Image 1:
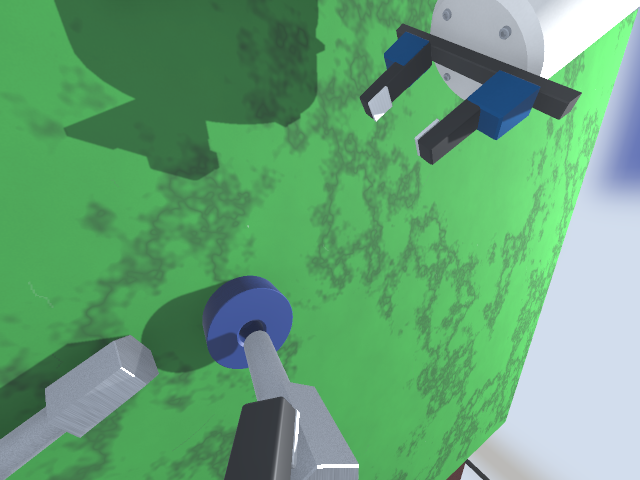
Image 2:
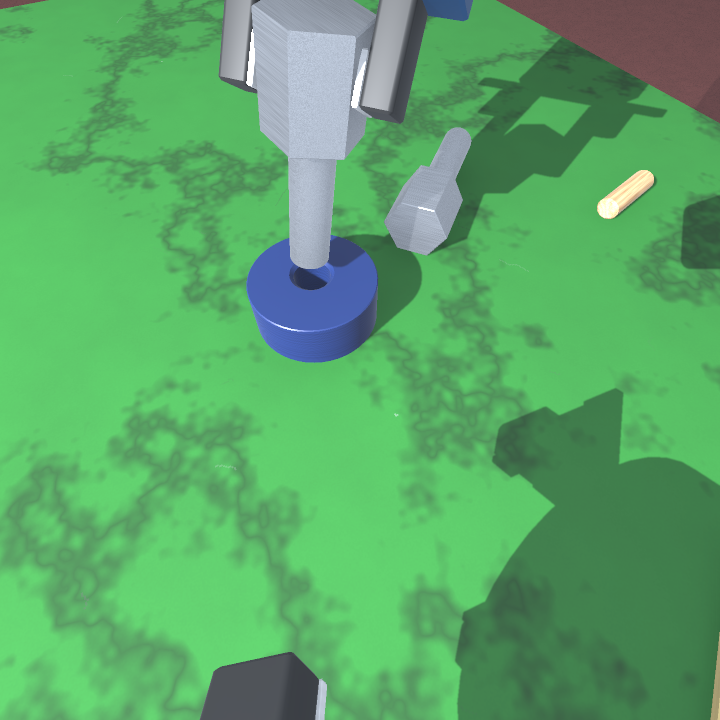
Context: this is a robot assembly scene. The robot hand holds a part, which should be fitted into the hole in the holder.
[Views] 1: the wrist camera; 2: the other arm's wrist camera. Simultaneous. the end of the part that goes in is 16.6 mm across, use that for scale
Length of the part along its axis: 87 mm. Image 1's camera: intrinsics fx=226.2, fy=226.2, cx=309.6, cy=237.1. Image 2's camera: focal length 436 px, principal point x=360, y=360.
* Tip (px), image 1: x=257, y=342
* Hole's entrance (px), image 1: x=252, y=333
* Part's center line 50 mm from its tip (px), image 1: x=280, y=408
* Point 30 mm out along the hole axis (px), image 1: x=267, y=362
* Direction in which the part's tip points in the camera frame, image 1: [-0.41, -0.16, 0.90]
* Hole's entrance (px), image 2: x=311, y=273
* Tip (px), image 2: x=309, y=255
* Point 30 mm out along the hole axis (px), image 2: x=304, y=219
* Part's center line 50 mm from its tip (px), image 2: x=313, y=143
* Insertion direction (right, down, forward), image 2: [0.00, 0.54, 0.84]
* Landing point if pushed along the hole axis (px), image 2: x=311, y=273
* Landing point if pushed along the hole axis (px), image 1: x=252, y=333
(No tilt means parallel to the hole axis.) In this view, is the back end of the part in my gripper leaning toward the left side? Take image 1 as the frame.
Yes
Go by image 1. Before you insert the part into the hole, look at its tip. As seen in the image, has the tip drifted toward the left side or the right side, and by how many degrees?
The right side, 5 degrees
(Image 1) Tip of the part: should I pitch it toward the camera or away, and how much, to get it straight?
Toward, 5°
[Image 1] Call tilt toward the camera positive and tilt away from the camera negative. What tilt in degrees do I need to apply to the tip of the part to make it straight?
+5°
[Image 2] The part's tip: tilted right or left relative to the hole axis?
Left
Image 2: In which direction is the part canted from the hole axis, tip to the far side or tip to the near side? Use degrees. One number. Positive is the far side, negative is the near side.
0
